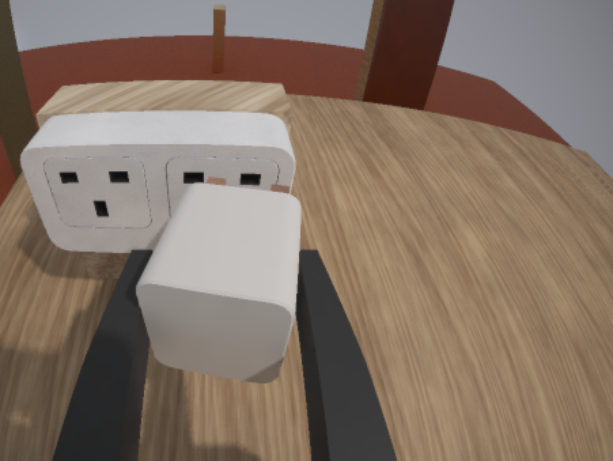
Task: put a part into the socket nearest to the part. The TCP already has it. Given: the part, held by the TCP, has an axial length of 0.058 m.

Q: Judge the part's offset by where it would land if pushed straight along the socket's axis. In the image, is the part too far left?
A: No
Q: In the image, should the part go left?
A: Yes
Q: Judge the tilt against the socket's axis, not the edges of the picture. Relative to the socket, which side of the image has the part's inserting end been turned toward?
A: Right
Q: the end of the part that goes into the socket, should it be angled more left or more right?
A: left
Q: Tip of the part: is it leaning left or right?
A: Right.
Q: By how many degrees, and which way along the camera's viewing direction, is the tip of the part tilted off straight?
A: 6° away from the camera
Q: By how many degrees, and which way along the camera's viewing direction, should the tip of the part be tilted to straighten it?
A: 6° toward the camera
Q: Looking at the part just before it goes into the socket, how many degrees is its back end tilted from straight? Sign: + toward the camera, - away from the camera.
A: +6°
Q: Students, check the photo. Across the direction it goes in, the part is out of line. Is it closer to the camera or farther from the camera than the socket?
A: Closer
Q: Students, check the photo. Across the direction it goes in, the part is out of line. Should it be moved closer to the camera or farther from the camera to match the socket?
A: Farther
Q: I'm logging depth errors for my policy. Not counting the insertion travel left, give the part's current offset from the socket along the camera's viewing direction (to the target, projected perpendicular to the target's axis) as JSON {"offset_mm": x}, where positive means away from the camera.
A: {"offset_mm": -6.2}
